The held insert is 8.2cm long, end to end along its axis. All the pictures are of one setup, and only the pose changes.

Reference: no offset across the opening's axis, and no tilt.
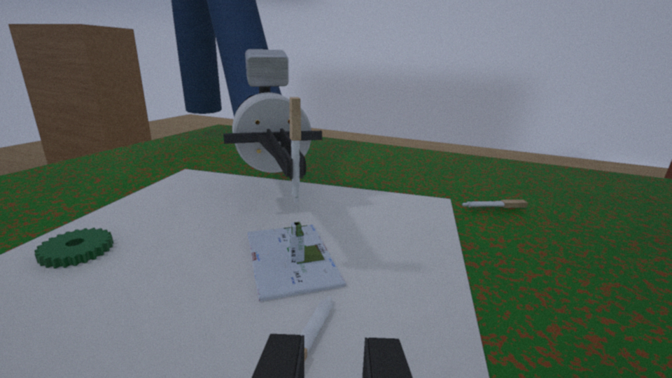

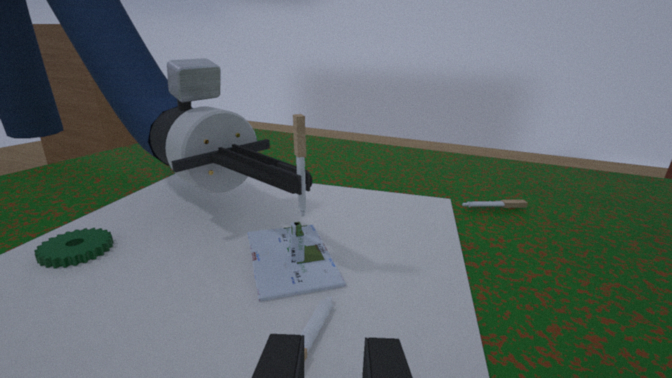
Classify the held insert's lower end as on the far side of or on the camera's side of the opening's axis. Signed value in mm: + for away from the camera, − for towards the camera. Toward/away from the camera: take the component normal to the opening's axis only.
-0.9

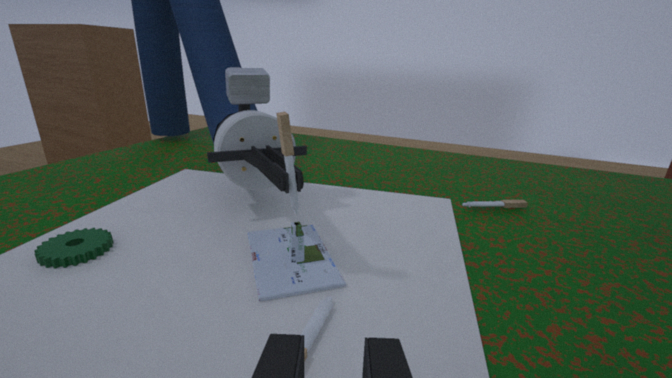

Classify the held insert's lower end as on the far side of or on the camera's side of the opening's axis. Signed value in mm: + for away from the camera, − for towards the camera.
-2.3

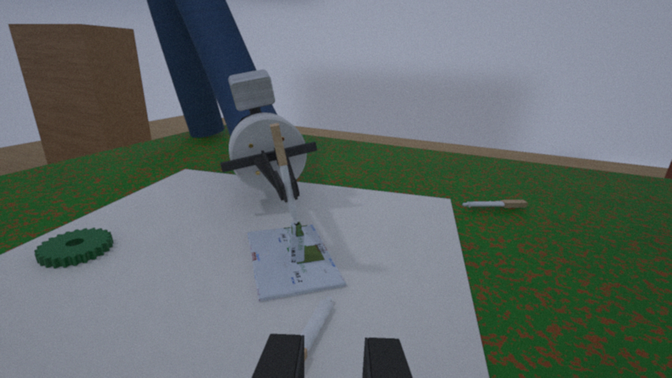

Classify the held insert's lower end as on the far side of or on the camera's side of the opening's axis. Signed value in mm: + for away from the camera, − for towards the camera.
-1.1

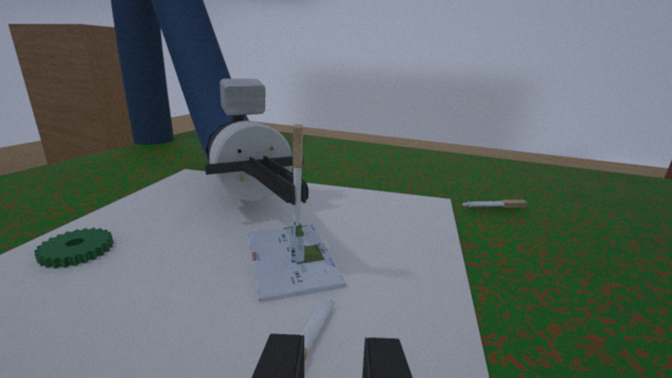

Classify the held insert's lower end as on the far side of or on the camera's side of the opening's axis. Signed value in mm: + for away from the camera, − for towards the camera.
-3.8

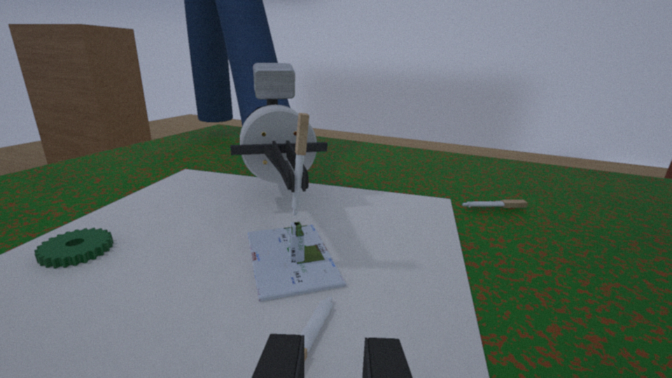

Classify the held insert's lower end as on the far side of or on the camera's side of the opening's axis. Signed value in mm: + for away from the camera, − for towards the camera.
0.3
